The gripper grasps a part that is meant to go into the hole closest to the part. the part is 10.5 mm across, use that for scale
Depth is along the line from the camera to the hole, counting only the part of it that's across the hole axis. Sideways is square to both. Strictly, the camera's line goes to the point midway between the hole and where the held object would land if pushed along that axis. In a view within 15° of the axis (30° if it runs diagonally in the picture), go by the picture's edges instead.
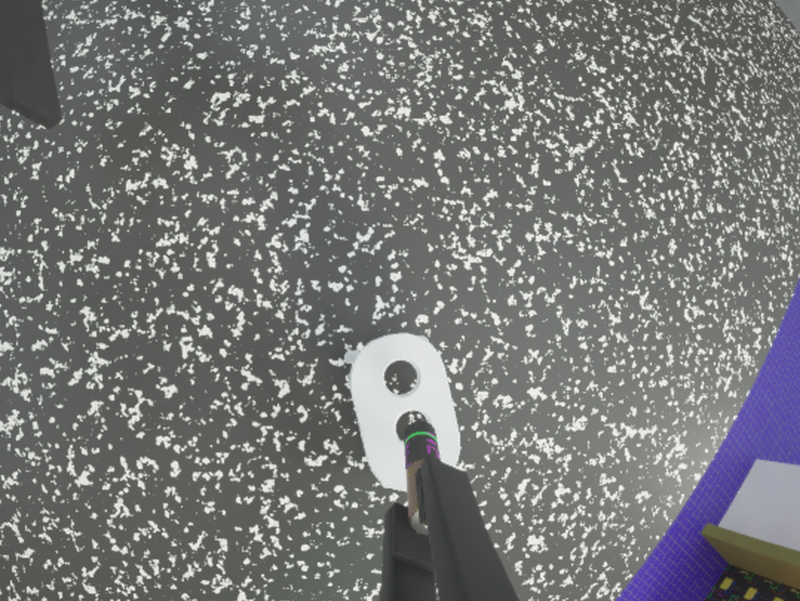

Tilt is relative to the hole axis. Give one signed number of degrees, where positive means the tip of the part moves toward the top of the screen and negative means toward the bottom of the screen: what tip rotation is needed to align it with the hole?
-24
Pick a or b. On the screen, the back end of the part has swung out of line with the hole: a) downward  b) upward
a
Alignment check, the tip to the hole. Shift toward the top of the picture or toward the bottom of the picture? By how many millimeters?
Up, 0.7 mm
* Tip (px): (419, 434)
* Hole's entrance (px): (413, 427)
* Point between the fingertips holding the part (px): (425, 495)
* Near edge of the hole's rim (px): (398, 419)
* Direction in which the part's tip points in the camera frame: [-0.01, -0.23, 0.97]
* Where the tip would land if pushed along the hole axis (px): (412, 429)
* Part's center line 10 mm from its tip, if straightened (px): (427, 438)
